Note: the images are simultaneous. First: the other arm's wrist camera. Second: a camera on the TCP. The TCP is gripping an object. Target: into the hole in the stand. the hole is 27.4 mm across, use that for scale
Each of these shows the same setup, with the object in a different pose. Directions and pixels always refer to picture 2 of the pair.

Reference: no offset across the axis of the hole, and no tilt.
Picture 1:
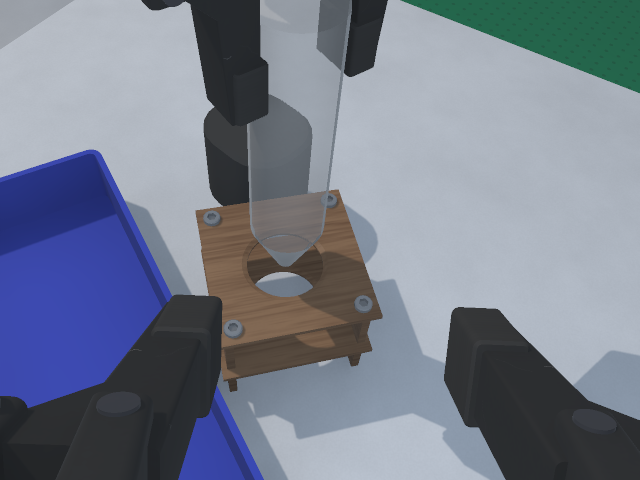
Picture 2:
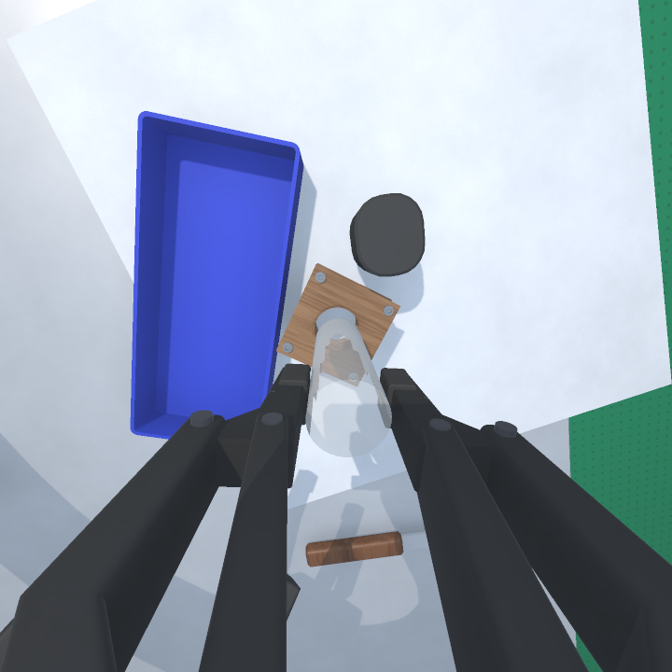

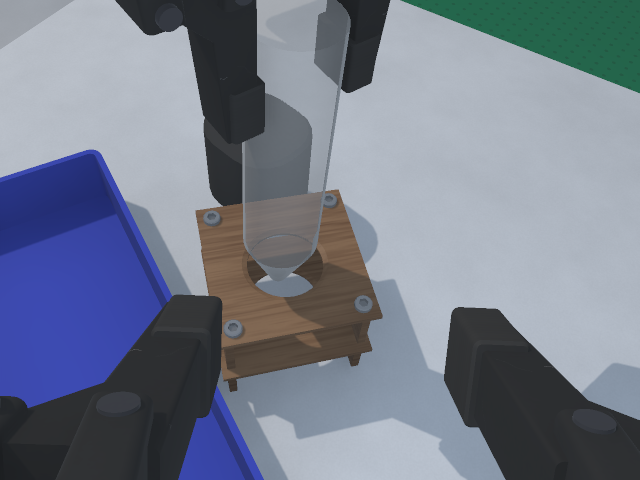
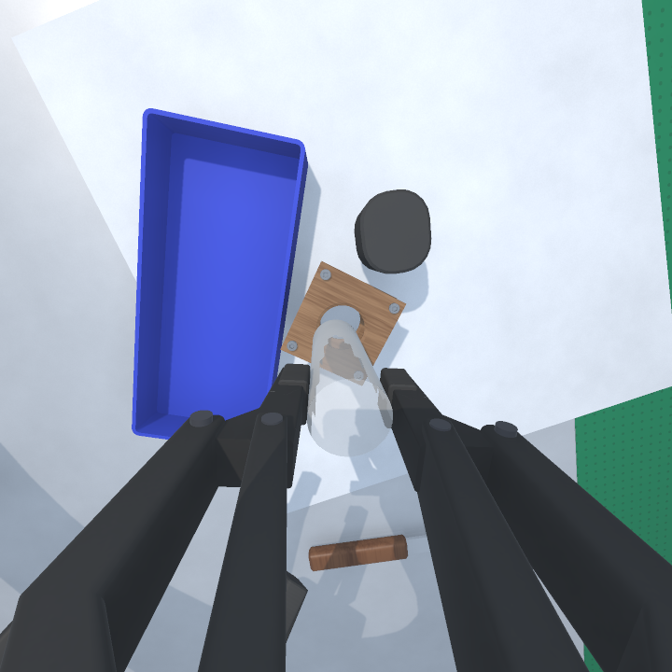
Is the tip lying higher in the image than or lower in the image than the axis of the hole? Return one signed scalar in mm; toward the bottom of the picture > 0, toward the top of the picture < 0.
2.3

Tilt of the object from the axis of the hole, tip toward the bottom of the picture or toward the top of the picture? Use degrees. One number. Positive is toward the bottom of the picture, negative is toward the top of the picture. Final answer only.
0

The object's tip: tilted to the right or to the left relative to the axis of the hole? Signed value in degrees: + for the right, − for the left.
-1

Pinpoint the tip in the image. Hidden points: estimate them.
(333, 332)

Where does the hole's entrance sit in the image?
(342, 328)

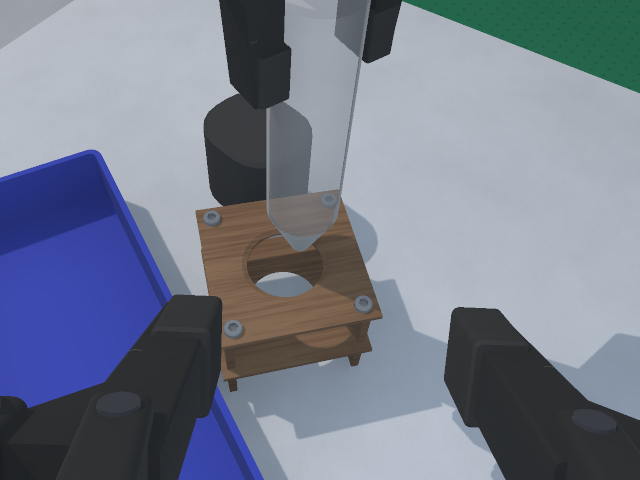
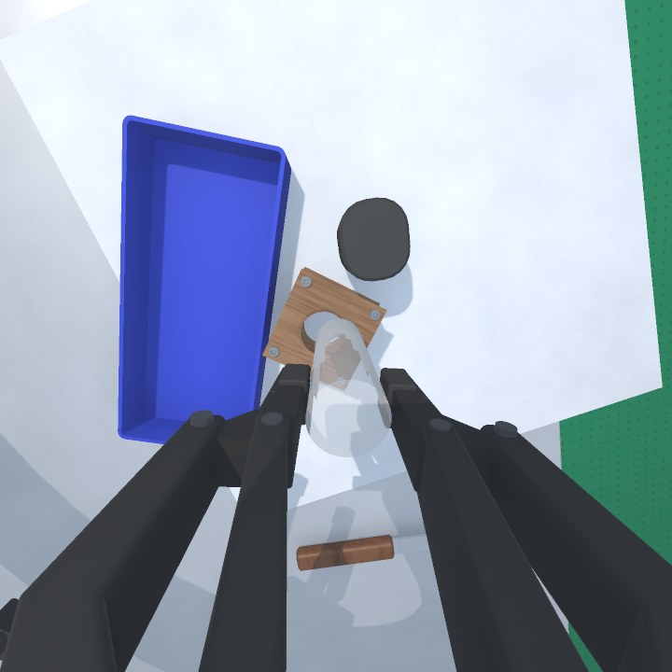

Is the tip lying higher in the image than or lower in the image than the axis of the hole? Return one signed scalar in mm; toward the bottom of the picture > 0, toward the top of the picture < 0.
-2.4

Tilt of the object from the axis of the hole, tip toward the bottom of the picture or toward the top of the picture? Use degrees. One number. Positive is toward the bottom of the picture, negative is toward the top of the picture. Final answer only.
0

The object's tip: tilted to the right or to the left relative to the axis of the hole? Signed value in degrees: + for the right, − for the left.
0

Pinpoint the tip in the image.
(337, 330)

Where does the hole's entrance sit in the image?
(323, 334)

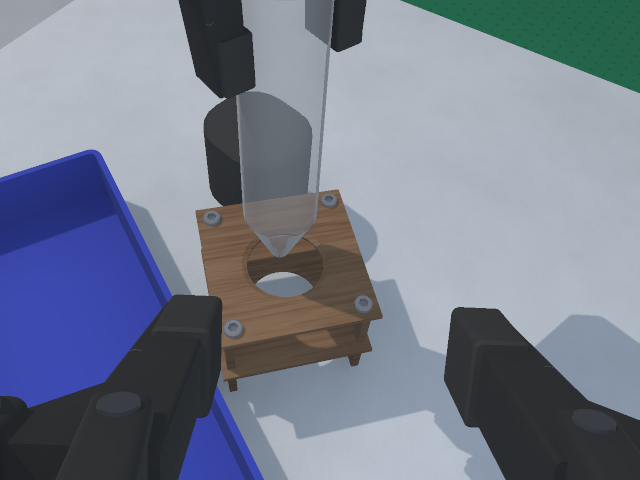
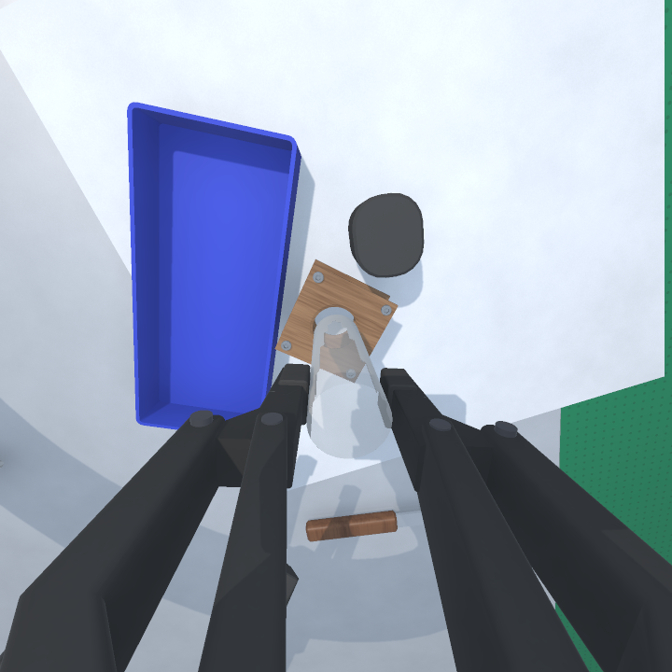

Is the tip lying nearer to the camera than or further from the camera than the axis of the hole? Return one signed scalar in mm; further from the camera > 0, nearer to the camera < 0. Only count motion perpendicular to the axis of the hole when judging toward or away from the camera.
-3.2

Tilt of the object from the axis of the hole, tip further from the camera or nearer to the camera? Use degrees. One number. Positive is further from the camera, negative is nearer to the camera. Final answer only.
3

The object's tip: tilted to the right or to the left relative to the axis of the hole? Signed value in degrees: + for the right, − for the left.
-1

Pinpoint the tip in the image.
(334, 326)

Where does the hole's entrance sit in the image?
(334, 328)
